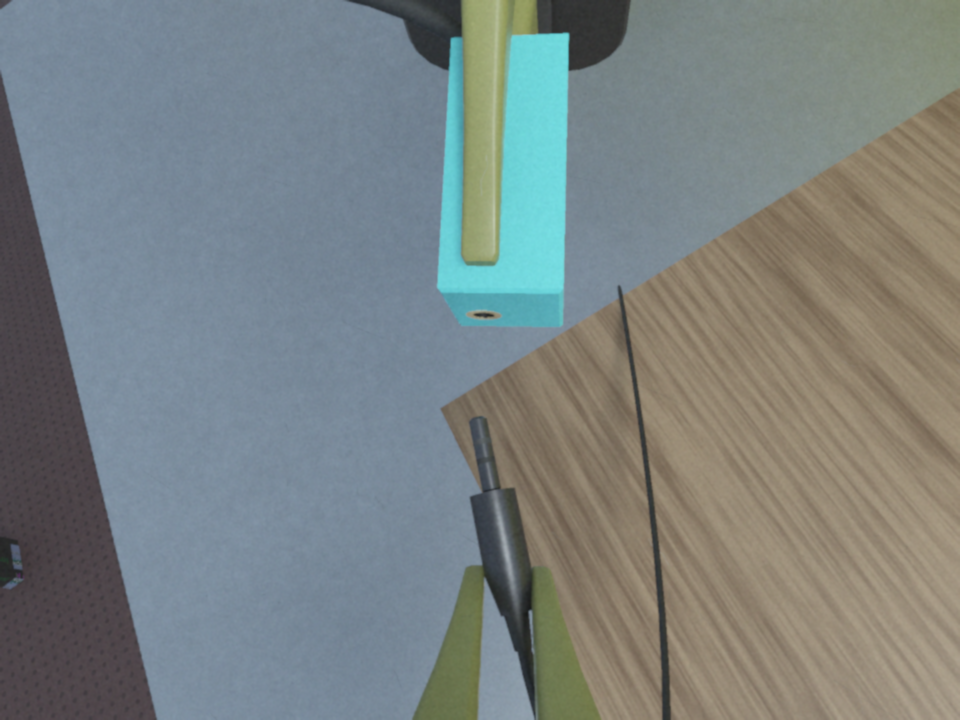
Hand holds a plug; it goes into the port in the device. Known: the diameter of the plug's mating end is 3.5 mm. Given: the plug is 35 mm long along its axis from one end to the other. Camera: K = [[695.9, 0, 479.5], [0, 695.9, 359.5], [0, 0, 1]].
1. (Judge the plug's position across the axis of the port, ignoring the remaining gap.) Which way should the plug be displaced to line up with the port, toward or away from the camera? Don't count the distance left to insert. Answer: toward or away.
away
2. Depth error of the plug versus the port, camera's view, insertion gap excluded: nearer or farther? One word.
nearer
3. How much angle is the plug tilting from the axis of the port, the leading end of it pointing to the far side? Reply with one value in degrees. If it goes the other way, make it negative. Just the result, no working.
+5
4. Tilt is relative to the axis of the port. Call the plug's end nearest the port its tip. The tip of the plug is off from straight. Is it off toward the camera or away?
away
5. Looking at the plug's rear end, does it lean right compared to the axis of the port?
Yes
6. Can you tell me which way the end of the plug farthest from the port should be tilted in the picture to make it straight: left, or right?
Left
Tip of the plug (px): (477, 417)
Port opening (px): (483, 315)
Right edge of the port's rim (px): (494, 315)
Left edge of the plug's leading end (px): (470, 419)
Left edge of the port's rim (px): (473, 314)
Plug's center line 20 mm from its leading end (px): (498, 525)
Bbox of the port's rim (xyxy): [473, 312, 494, 317]
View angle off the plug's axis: 79°
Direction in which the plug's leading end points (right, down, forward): [-0.19, -0.95, 0.26]
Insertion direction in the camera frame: [0.04, -0.98, 0.18]
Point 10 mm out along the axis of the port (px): (481, 365)
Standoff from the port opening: 20.5 mm
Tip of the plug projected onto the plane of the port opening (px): (481, 311)
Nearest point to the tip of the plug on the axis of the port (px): (479, 419)
